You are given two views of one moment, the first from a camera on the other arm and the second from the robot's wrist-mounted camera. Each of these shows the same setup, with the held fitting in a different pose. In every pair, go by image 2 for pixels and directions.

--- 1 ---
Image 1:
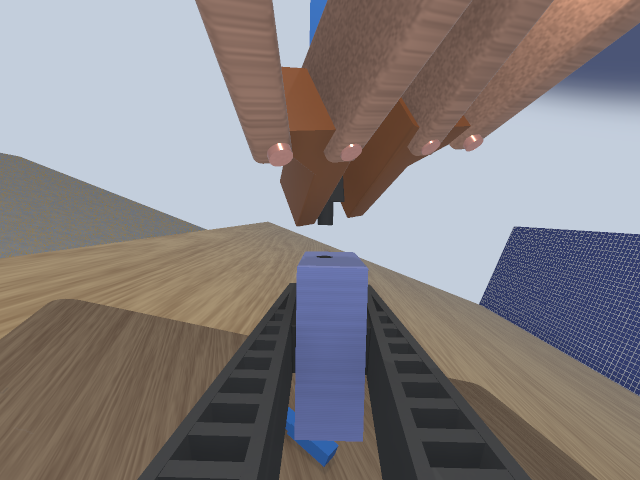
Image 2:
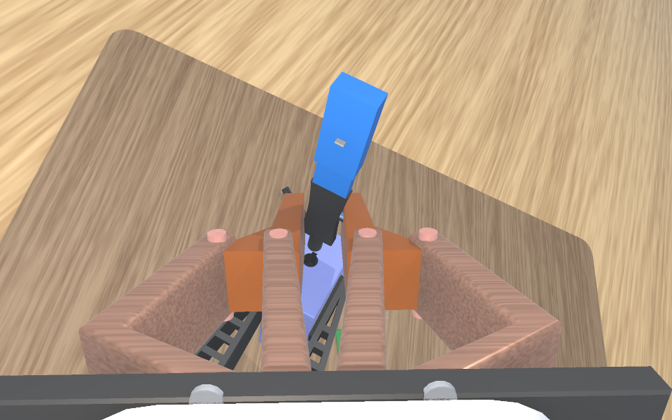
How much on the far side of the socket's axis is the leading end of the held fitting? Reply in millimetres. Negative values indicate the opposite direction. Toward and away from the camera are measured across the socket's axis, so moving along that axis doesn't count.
0

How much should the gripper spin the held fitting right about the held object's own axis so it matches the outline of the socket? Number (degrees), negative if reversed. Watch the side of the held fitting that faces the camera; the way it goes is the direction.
0

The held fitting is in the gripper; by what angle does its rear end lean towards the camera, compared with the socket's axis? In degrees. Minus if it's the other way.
0

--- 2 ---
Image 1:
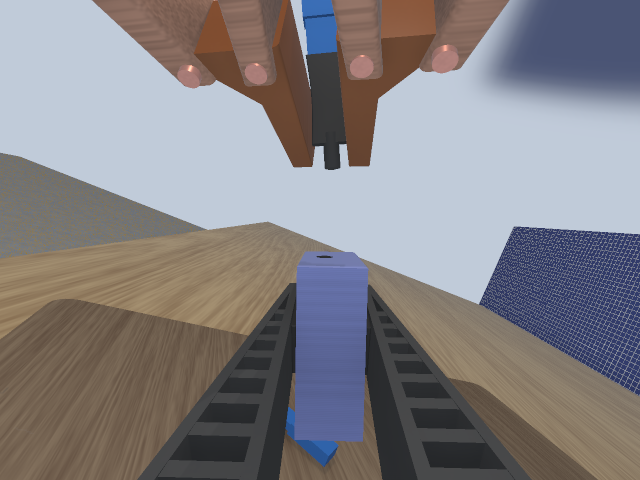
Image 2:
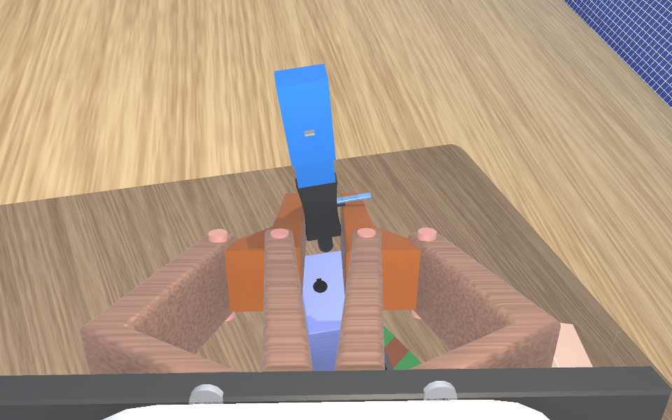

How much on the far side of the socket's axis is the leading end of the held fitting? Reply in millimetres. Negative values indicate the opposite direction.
-1

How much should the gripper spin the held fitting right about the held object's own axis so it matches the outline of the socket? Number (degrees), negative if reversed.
2

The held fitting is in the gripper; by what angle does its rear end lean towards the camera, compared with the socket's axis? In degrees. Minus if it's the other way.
1

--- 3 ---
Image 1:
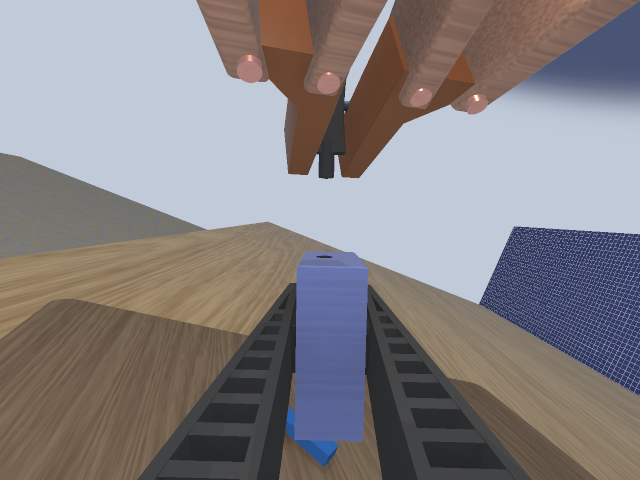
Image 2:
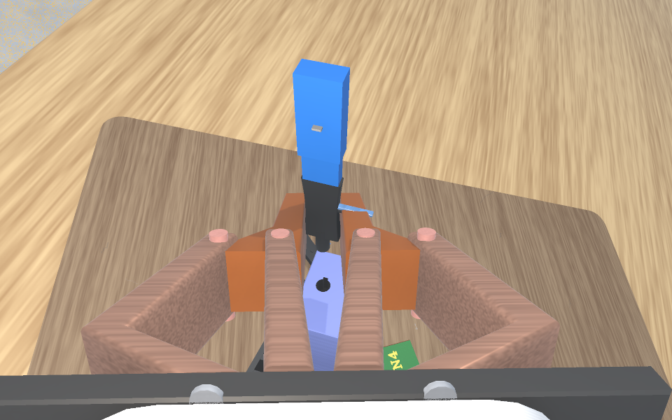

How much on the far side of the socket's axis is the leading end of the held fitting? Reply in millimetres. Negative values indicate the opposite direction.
0

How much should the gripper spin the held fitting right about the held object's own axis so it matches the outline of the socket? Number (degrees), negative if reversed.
0

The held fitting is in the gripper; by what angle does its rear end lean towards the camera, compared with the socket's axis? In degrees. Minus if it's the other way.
0

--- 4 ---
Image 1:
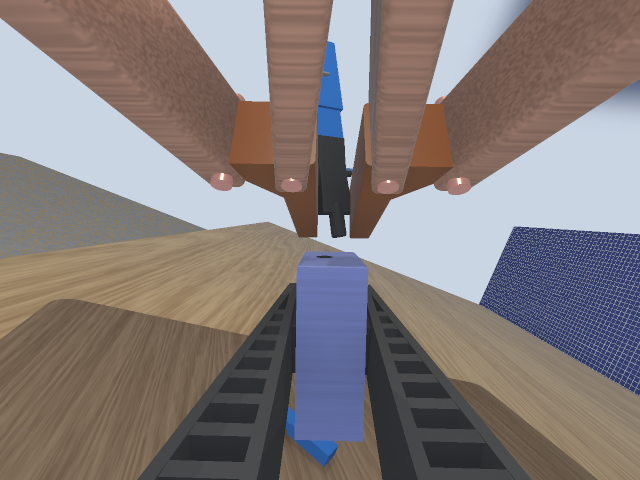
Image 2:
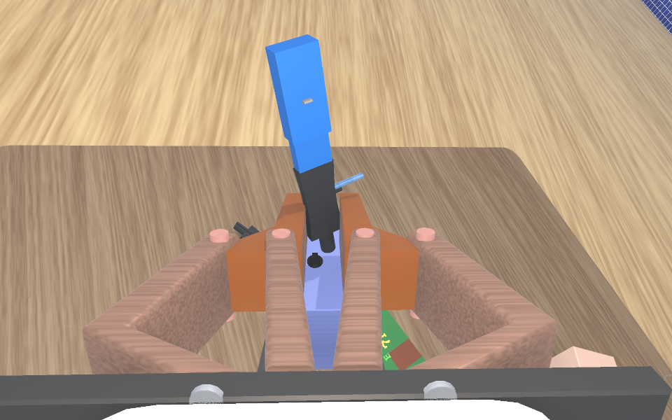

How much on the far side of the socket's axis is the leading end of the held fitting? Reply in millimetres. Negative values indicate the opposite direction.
1

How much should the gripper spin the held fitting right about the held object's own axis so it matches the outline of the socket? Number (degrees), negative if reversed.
-28

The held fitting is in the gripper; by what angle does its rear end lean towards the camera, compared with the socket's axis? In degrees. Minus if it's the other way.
-12

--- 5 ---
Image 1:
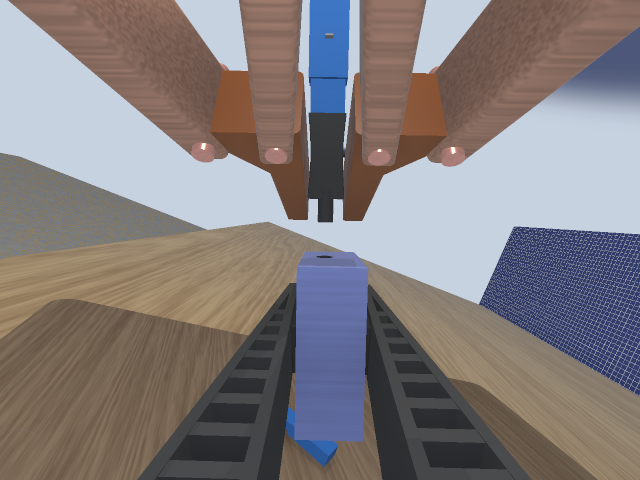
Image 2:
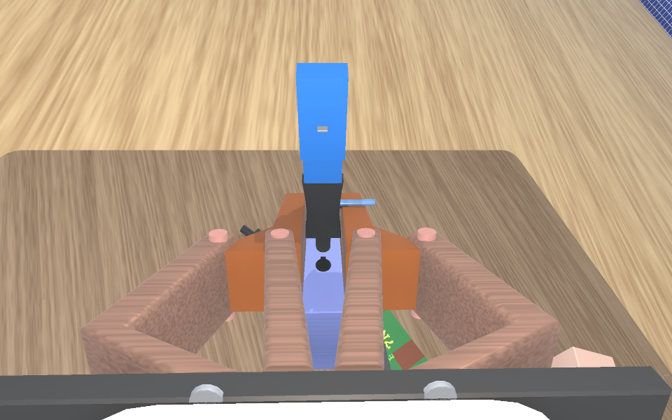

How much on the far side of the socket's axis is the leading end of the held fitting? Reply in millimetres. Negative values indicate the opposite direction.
0

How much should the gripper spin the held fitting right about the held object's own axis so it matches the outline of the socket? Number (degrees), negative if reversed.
0

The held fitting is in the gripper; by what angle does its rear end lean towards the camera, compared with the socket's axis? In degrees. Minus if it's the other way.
0
